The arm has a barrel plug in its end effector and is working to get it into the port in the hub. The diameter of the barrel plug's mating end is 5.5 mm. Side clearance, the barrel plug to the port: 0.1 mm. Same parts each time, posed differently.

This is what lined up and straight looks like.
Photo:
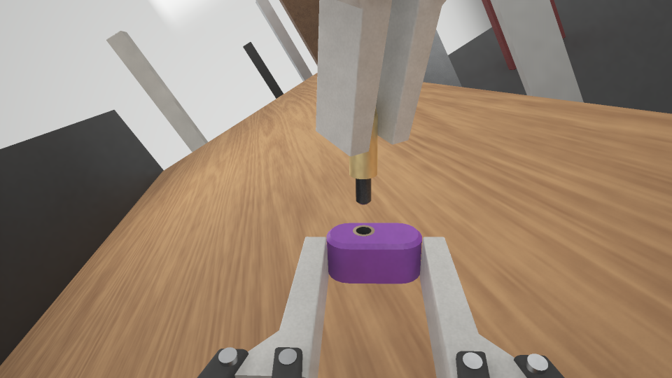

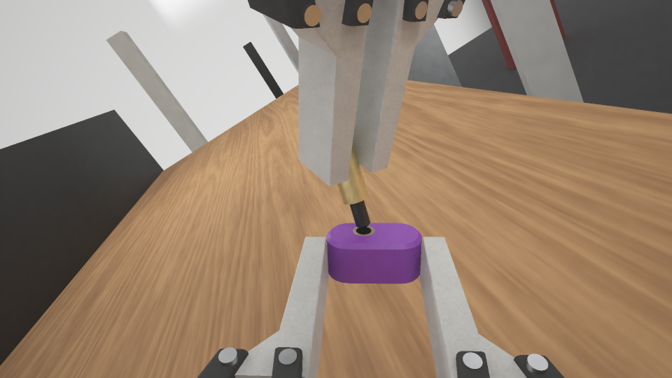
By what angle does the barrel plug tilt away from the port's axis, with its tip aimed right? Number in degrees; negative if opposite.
15.3
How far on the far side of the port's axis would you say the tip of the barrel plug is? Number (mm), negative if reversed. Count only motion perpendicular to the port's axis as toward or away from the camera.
0.1
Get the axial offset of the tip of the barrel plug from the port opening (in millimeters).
2.0

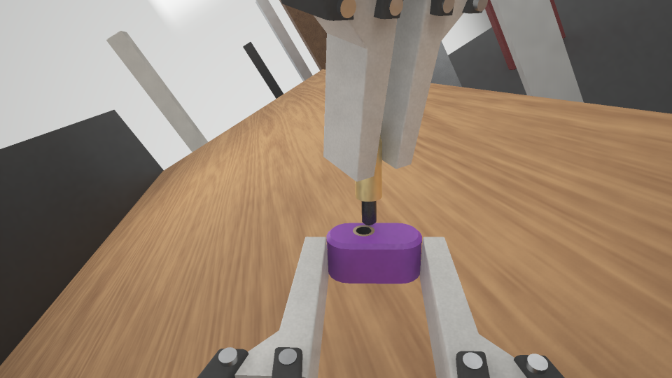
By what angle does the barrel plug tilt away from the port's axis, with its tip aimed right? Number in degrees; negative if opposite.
0.8
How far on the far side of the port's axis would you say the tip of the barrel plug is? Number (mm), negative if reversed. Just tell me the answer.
3.3
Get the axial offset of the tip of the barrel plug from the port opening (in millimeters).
1.5

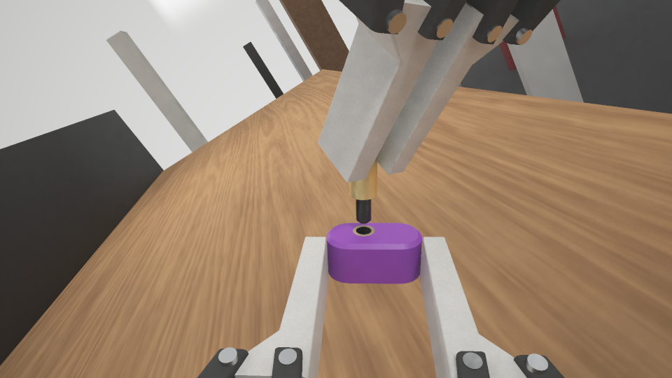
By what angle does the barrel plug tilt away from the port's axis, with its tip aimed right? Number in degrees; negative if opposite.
0.2
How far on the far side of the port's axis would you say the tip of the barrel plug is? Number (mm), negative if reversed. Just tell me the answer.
0.0
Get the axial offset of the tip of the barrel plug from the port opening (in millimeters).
4.0

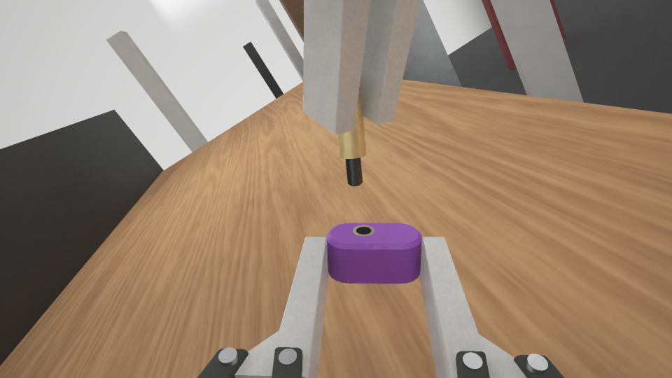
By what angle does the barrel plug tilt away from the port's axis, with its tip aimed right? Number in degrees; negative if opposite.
4.1
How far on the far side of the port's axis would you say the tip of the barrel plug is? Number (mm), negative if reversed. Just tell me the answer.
3.8
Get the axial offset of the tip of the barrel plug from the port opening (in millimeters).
16.9

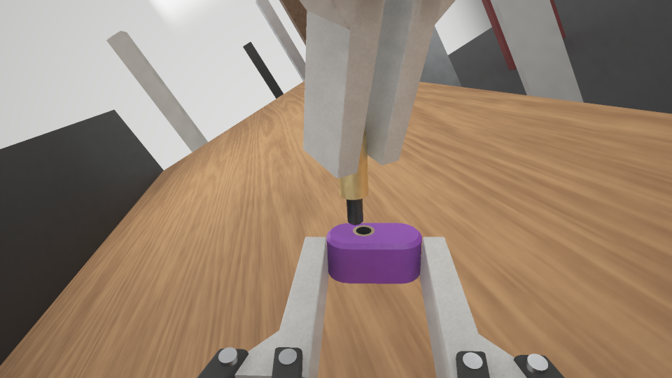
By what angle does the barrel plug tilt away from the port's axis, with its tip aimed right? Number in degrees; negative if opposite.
1.7
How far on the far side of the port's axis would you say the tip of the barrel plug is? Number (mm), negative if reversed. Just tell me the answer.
-7.5
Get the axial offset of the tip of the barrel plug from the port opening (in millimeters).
7.6
